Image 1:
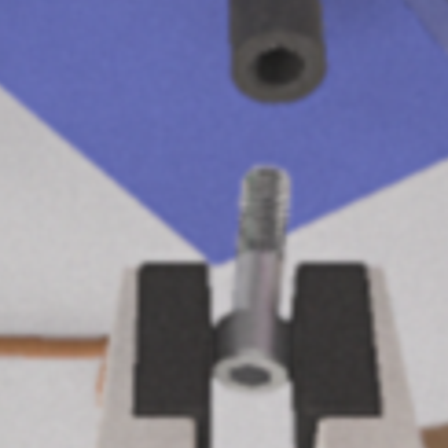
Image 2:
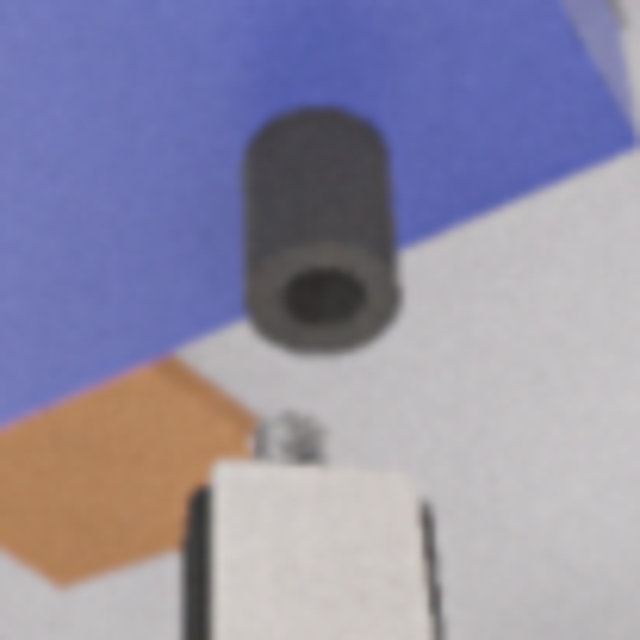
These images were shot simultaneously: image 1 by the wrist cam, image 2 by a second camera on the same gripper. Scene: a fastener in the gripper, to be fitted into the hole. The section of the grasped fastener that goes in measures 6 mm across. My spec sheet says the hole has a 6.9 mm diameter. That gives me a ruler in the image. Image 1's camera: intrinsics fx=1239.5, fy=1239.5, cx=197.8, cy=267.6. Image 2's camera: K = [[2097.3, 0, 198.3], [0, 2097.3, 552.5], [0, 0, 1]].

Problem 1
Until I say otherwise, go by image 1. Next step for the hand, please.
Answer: Swing the fastener's tail end 6 degrees to the right and 2 degrees toward the viewer, pivoting on its tip. Move the fastener 2.2 mm to the right and 3.1 mm toward the viewer. Then slide it straight in.
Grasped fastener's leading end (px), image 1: [266, 180]
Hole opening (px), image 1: [278, 69]
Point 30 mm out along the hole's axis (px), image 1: [289, 248]
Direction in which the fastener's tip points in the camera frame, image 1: [0.10, -0.81, 0.58]
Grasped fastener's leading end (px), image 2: [290, 437]
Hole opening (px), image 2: [323, 302]
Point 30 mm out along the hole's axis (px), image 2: [338, 600]
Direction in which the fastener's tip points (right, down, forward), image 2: [0.04, -0.71, 0.70]
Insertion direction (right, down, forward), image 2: [0.00, -0.78, 0.62]
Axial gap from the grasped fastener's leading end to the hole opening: 16.4 mm
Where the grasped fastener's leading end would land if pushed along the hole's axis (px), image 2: [285, 282]
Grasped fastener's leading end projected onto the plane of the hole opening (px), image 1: [262, 88]
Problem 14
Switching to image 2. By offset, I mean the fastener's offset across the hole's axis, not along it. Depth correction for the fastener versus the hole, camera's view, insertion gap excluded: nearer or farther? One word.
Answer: farther
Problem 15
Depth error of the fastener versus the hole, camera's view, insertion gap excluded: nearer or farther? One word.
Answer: nearer
